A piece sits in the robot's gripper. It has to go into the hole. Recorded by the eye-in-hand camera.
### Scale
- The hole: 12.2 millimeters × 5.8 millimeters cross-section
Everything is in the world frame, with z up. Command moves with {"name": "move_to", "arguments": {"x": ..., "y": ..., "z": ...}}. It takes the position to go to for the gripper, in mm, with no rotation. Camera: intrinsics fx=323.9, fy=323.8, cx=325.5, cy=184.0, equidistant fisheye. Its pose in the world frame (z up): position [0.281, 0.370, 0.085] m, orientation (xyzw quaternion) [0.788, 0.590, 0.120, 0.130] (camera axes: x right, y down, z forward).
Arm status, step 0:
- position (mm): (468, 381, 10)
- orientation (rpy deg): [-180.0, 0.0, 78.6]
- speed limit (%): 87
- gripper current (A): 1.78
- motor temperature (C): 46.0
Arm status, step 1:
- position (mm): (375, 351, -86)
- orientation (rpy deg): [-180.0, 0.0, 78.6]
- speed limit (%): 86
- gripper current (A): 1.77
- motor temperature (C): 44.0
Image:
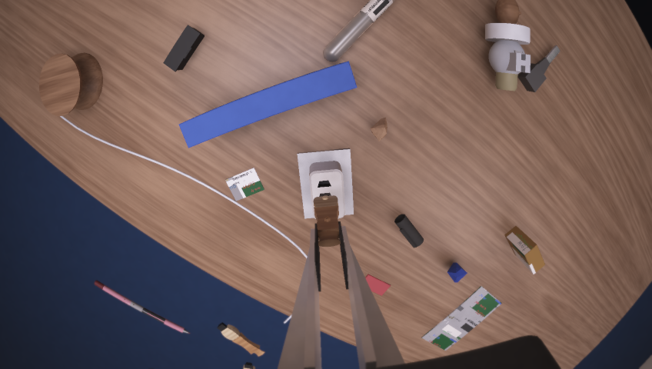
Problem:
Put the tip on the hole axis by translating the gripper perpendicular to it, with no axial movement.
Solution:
{"name": "move_to", "arguments": {"x": 375, "y": 351, "z": -86}}
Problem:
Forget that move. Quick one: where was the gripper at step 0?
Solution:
(468, 381, 10)
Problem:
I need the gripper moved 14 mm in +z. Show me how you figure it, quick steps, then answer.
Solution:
Now at (375, 351, -86)
Move by (0, 0, 14)
x: 375 + 0 = 375
y: 351 + 0 = 351
z: -86 + 14 = -72
=> {"name": "move_to", "arguments": {"x": 375, "y": 351, "z": -72}}
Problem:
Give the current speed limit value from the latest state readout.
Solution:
86%
